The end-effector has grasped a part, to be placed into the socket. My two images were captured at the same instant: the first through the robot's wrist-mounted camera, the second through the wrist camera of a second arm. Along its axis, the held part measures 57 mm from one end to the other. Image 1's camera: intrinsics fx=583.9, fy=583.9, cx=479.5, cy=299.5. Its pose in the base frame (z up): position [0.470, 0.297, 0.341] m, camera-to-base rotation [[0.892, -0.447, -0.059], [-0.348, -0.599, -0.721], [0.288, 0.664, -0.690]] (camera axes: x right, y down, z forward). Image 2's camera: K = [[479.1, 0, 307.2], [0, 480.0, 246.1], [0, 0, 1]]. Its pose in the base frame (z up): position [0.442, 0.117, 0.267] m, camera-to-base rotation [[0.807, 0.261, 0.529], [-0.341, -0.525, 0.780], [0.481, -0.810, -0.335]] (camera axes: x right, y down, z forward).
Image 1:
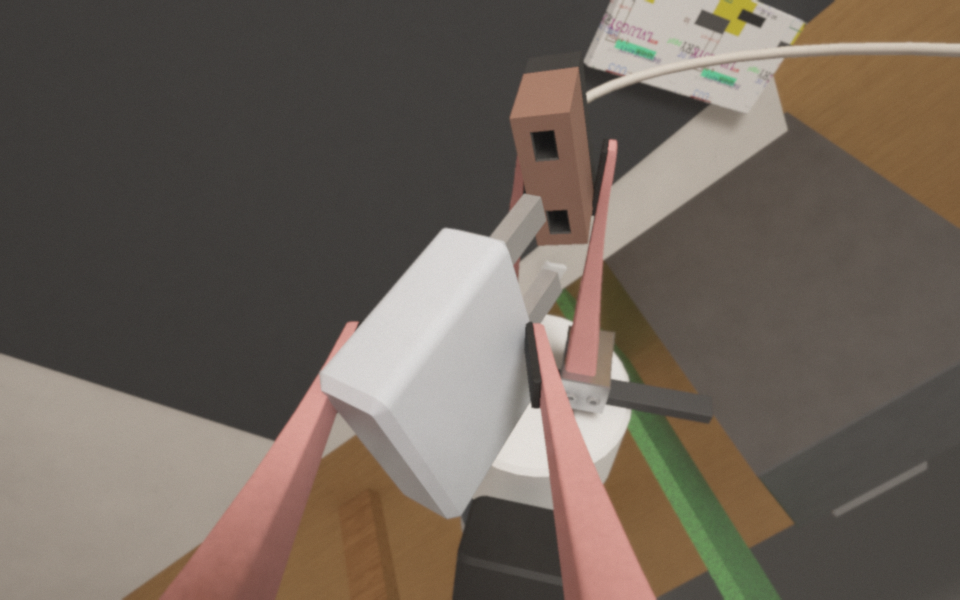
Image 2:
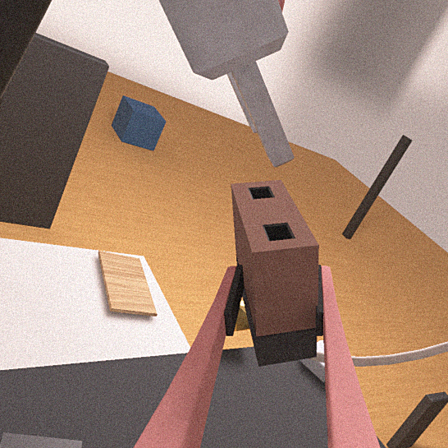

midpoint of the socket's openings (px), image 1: (551, 186)
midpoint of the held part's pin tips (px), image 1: (545, 244)
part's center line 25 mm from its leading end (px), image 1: (486, 326)
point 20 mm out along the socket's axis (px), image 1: (540, 243)
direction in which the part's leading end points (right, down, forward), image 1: [0.52, -0.71, 0.48]
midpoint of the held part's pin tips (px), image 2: (269, 141)
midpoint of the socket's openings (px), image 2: (269, 210)
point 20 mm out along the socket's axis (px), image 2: (265, 120)
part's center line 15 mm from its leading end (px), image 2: (239, 69)
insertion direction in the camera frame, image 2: [-0.01, 0.88, 0.47]
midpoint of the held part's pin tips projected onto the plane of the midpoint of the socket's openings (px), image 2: (272, 216)
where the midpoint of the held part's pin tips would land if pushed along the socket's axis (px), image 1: (554, 197)
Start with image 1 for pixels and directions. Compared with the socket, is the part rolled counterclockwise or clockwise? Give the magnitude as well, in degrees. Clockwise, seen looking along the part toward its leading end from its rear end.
counterclockwise, 0.6 degrees
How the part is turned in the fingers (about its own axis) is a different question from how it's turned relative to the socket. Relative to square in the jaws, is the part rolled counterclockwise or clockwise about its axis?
counterclockwise
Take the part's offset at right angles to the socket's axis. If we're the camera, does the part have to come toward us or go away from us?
toward us
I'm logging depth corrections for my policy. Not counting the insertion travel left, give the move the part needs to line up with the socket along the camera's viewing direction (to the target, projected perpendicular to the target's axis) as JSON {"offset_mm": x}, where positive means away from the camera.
{"offset_mm": -3}
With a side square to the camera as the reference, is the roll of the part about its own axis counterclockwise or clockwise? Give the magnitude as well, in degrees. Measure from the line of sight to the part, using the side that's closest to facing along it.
counterclockwise, 34.2 degrees
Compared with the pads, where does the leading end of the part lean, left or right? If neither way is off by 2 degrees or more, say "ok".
right
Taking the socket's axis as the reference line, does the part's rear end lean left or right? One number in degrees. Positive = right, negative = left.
-19.5
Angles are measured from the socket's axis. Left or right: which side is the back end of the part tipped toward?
Left
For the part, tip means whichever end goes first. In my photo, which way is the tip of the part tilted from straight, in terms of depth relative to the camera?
Toward the camera
